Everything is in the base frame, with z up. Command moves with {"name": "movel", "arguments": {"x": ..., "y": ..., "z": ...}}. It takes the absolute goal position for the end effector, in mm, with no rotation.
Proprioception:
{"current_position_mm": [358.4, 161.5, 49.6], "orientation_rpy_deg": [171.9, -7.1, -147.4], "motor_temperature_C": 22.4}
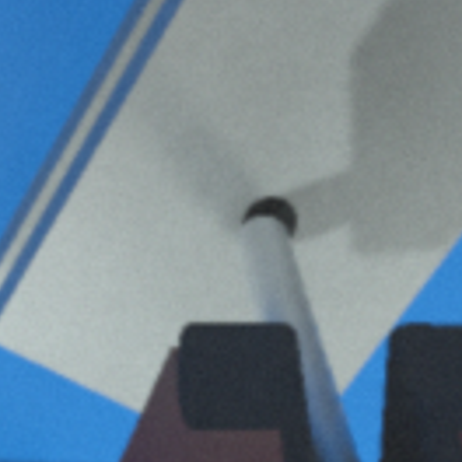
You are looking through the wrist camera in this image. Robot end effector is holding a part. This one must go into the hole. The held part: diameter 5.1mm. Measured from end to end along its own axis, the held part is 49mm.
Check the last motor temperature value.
22.4 C

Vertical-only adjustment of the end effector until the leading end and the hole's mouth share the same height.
{"name": "movel", "arguments": {"x": 358.4, "y": 161.5, "z": 47.7}}
